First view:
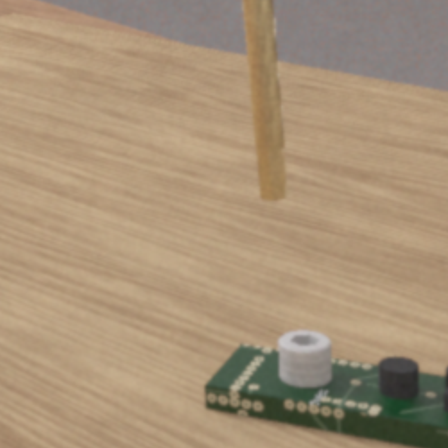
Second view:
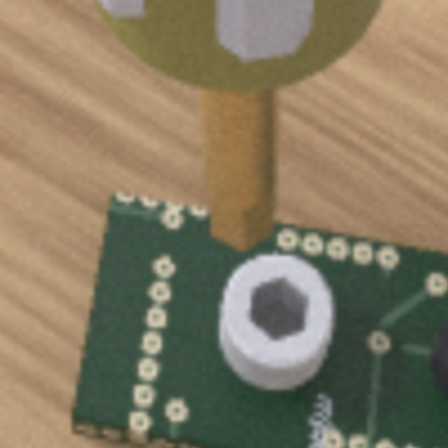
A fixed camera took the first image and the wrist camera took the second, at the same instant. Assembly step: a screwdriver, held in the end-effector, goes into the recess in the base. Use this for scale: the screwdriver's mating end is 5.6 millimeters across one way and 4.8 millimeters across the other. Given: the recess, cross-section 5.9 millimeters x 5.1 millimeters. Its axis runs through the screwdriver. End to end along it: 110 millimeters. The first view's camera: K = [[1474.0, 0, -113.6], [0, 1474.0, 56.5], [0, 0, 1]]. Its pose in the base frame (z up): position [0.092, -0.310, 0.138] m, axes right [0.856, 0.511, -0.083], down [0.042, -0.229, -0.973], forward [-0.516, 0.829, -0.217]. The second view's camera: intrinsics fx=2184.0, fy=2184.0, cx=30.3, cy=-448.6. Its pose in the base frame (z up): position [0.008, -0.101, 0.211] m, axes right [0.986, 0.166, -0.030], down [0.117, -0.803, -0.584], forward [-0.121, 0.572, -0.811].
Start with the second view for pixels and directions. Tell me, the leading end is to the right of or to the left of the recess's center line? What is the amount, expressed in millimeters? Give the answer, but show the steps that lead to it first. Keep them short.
Leading end at (241, 217), recess at (279, 308)
Gap along the axis ≈ 30.1 mm
Pushed straight in, it lands at (225, 332)
Its miss has a component of 48.9 px to the left
Scale that way ≈ 11.42 px/mm
Offset = 48.9 / 11.42 = 4.3 mm
So: Left, 4.3 mm
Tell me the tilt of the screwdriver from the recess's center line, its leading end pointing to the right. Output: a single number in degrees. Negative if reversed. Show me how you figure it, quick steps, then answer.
Leading end at (241, 217)
30 mm back along its center line: (238, 61)
If it were straight, that would be at (263, 65)
The difference has a component of 25.2 px to the left
At about 15.24 px/mm, that's 25.2 / 15.24 = 1.7 mm
Its top leans asin(1.7 / 30) = 3° that way, so its leading end points to the right
So: 3
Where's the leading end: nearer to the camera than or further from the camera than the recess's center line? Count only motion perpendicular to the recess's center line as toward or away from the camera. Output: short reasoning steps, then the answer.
The second view: leading end at (241, 217), recess at (279, 308)
The first view: leading end at (274, 197), recess at (304, 340)
Let g be the gap along the axis, d the offset away from the second view's camera, and s the offset to the right in the second view
s ≈ -4.3 mm
In the second view it looks 5.8 mm out along the axis: 0.3 g + 0.95 d + 0.03 s = 5.8
In the first view it looks 27.0 mm out along the axis: 0.91 g + 0.38 d - 0.14 s = 27.0
Solving: g = 30.4 mm, d = -3.4 mm
So: Nearer
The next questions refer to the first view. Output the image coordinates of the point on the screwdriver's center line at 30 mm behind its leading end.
(261, 45)
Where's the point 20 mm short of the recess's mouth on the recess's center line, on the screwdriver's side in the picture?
(302, 244)
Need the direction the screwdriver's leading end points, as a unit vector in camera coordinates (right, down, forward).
[0.13, 0.97, 0.19]
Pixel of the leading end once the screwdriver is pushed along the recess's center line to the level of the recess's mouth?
(278, 342)
